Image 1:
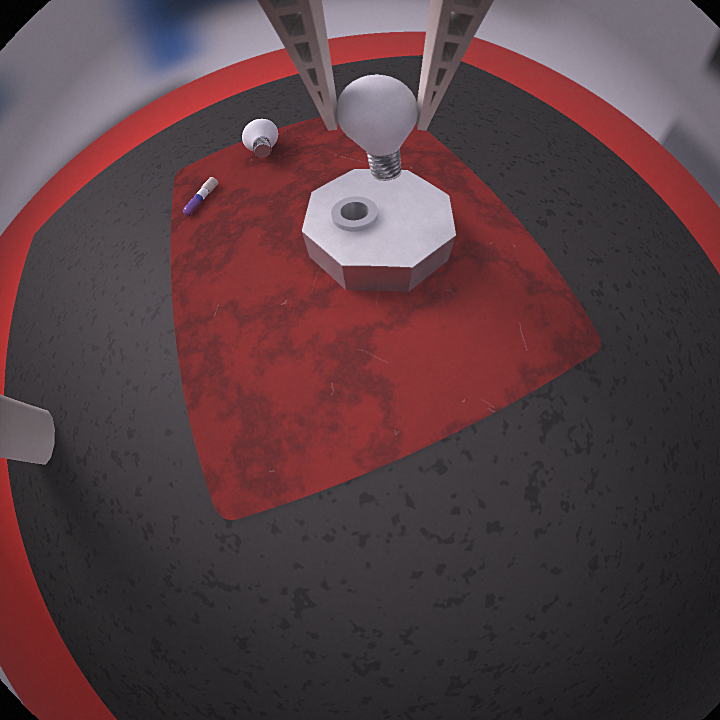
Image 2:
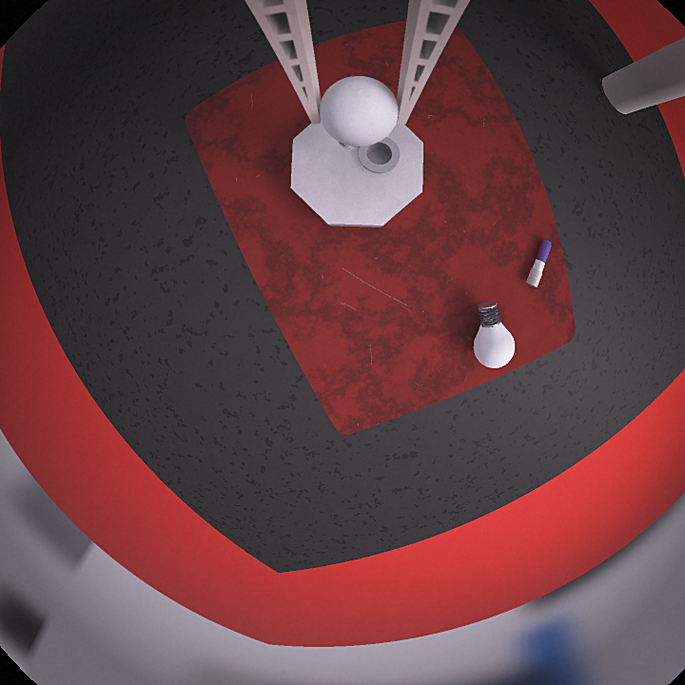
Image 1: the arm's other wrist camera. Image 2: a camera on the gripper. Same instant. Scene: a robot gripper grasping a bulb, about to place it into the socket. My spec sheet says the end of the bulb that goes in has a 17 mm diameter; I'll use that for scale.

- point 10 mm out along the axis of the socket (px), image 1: [353, 198]
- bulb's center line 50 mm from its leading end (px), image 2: [362, 101]
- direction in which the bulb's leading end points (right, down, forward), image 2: [-0.10, -0.35, 0.93]
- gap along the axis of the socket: 30.1 mm
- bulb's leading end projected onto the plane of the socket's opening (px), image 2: [352, 152]
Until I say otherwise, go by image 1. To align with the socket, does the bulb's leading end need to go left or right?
left
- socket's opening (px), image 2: [379, 153]
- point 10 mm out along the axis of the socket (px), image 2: [380, 149]
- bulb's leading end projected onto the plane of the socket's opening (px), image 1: [385, 211]
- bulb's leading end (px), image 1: [386, 172]
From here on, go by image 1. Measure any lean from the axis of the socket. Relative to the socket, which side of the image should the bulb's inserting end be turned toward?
Left
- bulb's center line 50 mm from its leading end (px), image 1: [373, 90]
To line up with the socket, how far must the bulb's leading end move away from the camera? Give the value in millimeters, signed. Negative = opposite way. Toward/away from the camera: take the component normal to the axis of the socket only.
+1.4
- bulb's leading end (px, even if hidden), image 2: [350, 137]
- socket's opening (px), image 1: [354, 210]
